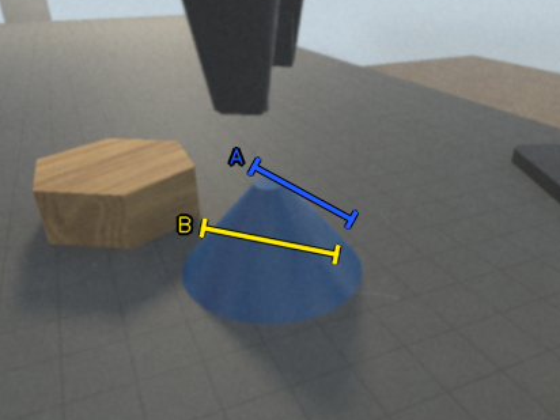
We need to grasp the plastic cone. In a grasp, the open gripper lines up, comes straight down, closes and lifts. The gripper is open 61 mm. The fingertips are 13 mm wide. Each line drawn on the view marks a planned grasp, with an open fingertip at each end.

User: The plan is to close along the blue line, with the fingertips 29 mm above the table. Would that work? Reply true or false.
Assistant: false
